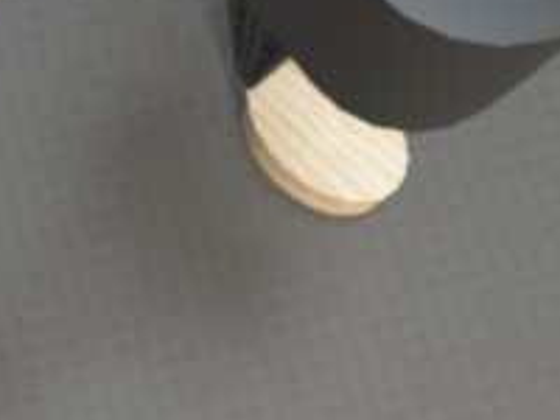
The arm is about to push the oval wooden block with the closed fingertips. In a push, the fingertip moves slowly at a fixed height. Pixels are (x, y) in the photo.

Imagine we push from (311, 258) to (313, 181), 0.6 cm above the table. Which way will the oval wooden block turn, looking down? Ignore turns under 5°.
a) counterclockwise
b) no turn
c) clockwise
b

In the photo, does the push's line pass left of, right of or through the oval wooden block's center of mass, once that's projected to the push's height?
Through it

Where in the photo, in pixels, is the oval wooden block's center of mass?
(321, 134)
